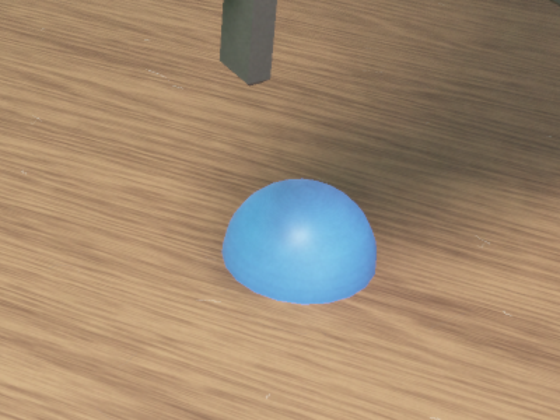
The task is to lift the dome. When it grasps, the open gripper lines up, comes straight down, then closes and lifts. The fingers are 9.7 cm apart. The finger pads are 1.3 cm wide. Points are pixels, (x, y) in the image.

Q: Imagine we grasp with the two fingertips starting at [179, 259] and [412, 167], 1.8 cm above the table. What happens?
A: It slips out of the fingers as they lift.
